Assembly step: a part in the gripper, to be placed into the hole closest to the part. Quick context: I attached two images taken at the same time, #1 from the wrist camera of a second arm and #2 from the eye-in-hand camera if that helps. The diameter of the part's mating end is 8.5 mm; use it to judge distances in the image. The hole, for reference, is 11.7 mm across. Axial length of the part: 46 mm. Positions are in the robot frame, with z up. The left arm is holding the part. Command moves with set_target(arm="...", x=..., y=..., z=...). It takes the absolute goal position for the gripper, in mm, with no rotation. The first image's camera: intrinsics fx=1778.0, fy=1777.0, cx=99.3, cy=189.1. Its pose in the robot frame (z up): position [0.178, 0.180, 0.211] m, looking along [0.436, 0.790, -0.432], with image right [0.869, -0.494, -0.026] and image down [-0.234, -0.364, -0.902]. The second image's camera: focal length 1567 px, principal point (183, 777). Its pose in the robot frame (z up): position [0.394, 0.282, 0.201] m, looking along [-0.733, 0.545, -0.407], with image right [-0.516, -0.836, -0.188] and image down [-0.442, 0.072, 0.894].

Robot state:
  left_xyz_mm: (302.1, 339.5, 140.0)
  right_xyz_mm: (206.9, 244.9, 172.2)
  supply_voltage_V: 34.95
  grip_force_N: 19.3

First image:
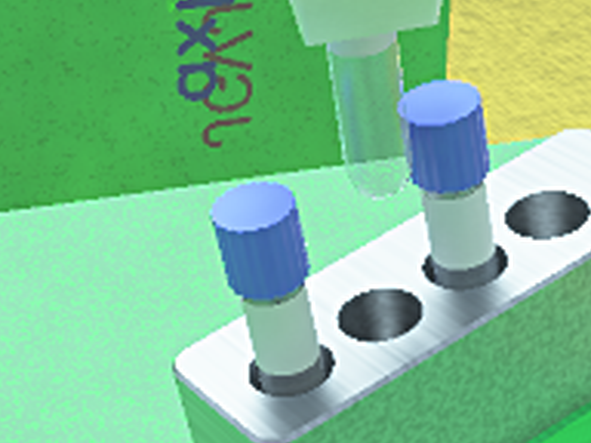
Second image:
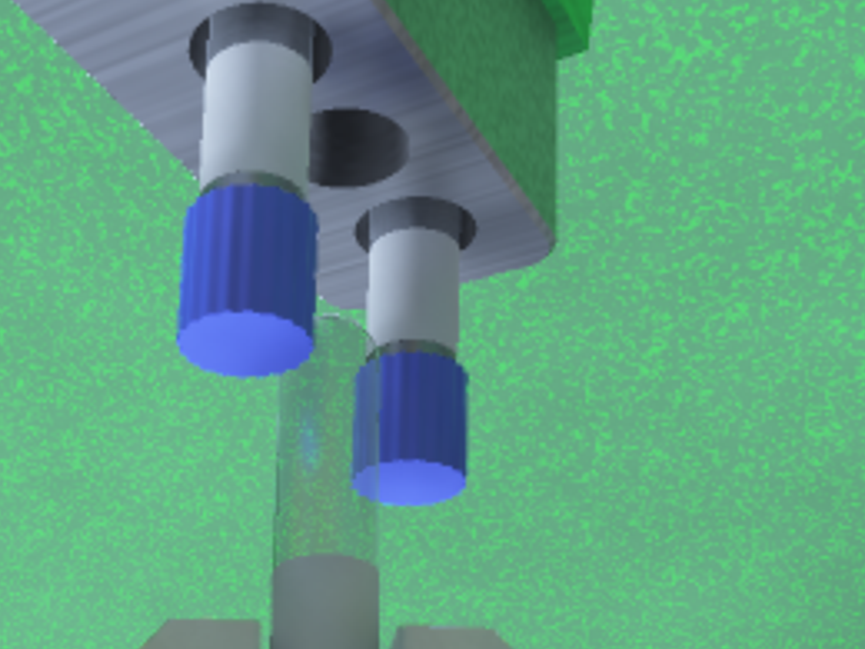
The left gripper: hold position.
set_target(arm="left", x=302.1, y=339.5, z=140.0)

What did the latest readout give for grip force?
19.3 N
